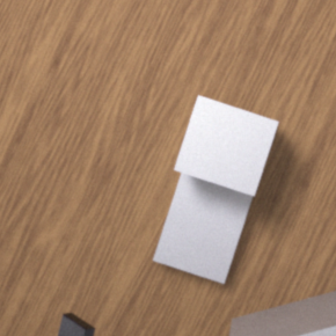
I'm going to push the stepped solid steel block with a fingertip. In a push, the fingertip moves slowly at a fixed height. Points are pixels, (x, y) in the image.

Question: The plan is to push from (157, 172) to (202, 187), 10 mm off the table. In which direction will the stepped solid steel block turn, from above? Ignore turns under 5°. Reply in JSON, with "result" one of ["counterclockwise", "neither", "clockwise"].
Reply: {"result": "counterclockwise"}
